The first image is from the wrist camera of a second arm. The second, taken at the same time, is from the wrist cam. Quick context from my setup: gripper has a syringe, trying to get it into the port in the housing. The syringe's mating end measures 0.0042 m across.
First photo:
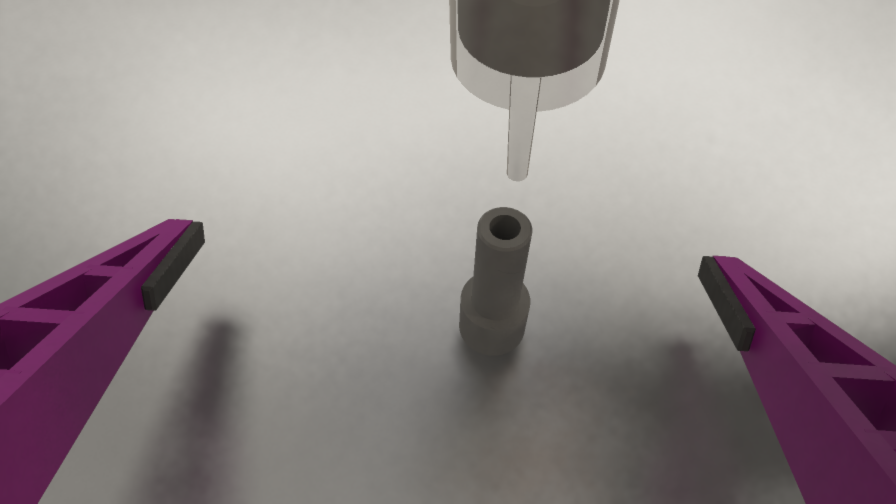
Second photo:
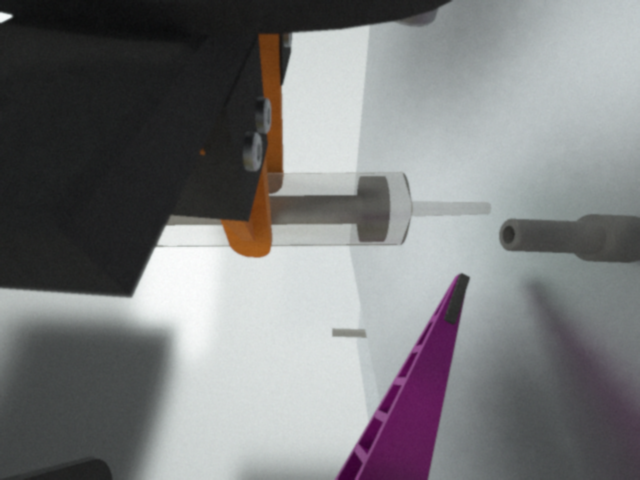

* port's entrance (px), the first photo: (505, 227)
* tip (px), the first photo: (517, 173)
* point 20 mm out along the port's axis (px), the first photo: (516, 138)
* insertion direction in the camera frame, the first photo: [-0.01, 0.56, 0.83]
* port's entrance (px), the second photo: (508, 234)
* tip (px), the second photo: (487, 208)
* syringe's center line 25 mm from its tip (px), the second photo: (395, 209)
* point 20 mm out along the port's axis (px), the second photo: (433, 232)
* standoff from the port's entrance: 4.7 mm
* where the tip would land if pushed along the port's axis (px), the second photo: (504, 209)
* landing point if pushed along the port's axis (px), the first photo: (514, 192)
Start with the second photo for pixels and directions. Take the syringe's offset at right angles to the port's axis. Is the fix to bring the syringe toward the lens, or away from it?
Toward the lens, 2.4 mm.
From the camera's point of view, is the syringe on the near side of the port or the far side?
The far side.
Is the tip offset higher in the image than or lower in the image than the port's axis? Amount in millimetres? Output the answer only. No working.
6.9 mm higher
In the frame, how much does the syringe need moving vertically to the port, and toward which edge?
6.9 mm, toward the bottom edge
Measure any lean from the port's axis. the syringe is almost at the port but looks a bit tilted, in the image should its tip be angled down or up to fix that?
its tip should be angled down.
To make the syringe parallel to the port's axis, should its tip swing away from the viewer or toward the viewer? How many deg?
1 degree away
